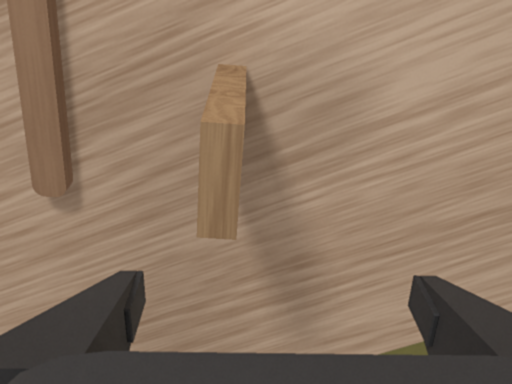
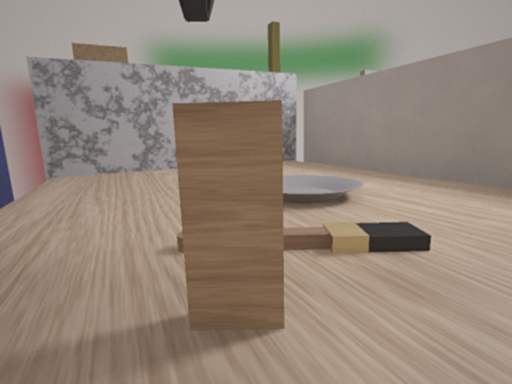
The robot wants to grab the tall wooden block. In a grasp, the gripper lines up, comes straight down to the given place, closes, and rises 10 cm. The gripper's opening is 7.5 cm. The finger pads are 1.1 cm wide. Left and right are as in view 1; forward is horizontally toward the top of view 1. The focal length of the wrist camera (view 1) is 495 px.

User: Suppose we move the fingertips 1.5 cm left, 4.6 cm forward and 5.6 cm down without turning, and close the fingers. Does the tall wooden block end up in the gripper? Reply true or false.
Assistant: false

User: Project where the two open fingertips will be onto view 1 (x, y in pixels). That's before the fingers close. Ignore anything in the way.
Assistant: (120, 79) and (337, 84)

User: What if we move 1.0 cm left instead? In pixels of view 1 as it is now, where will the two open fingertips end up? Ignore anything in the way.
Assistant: (108, 286) and (373, 290)

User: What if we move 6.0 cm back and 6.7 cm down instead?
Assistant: (185, 308) and (349, 310)

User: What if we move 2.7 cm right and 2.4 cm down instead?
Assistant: (240, 240) and (468, 245)

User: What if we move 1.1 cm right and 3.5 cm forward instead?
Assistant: (174, 169) and (469, 175)

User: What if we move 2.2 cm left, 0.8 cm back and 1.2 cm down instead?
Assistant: (84, 284) and (326, 288)

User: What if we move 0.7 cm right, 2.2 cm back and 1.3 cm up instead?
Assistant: (169, 379) and (438, 382)
